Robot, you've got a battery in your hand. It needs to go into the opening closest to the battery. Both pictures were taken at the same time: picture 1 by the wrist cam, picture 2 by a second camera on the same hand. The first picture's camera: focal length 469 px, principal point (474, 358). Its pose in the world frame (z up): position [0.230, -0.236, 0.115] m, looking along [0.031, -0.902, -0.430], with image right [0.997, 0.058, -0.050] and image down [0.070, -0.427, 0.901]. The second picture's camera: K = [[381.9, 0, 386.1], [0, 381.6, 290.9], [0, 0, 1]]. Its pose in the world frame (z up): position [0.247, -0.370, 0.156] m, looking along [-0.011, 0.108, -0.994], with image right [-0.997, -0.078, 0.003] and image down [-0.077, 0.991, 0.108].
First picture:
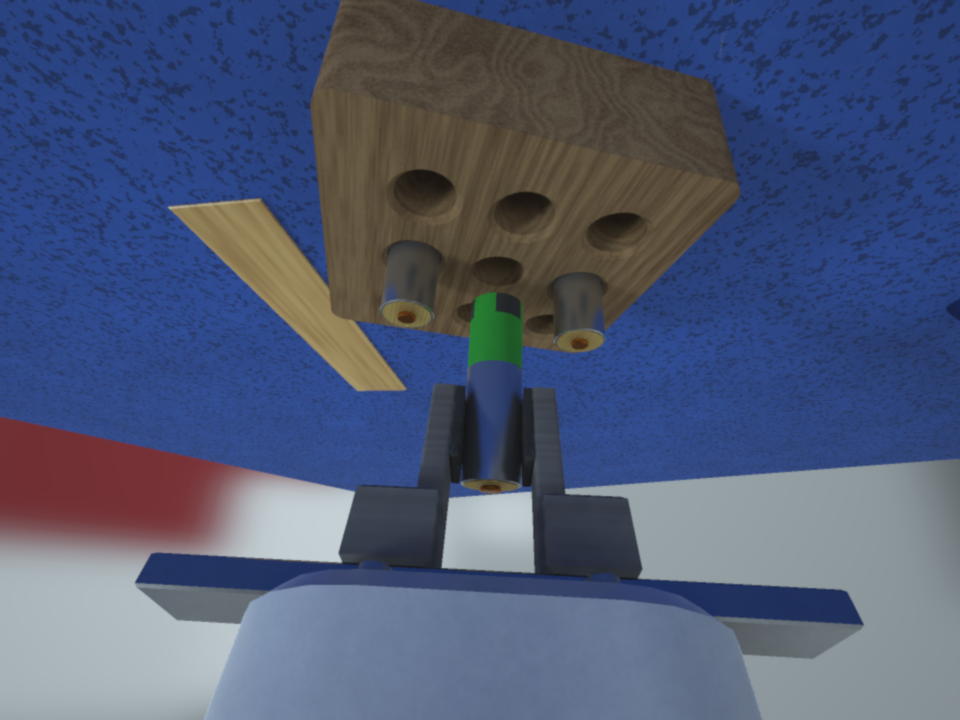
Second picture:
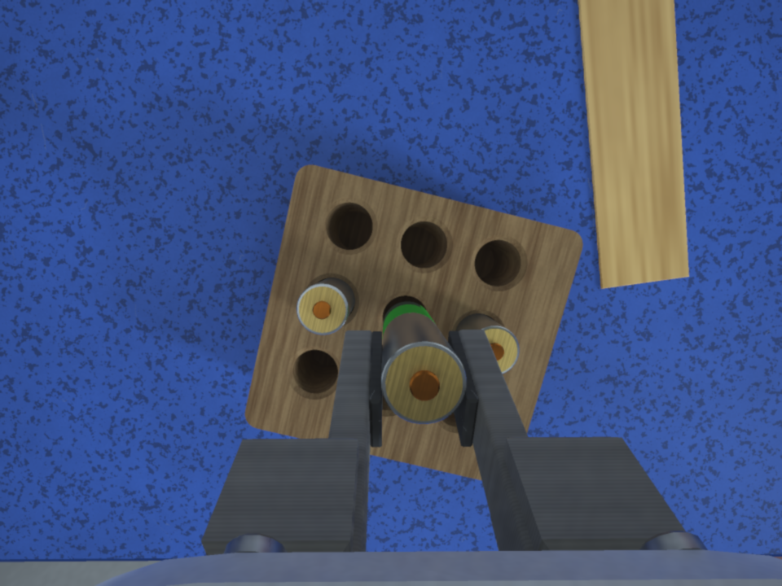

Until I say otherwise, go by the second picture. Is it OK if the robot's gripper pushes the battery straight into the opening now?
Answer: Yes. It's lined up and straight, so push it straight in.
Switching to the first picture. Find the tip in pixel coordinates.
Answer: (497, 305)
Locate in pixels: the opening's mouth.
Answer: (497, 275)
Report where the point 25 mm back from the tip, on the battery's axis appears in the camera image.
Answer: (494, 388)
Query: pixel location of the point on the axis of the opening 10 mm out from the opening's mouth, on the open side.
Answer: (496, 305)
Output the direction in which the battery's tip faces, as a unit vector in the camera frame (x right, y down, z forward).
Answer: [0.05, -0.90, 0.43]
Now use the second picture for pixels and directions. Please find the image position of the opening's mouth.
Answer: (405, 319)
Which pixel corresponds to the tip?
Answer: (407, 325)
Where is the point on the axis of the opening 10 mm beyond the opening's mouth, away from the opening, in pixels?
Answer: (407, 325)
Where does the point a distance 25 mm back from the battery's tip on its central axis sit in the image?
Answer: (413, 346)
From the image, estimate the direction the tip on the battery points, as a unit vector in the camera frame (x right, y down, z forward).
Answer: [0.00, -0.11, 0.99]
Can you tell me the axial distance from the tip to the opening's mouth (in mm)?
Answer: 10.0
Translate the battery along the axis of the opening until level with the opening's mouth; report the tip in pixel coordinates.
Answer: (405, 319)
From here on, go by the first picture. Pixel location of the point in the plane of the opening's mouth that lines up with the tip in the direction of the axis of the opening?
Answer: (498, 276)
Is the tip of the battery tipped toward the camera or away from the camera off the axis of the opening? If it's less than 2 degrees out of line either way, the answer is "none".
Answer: none
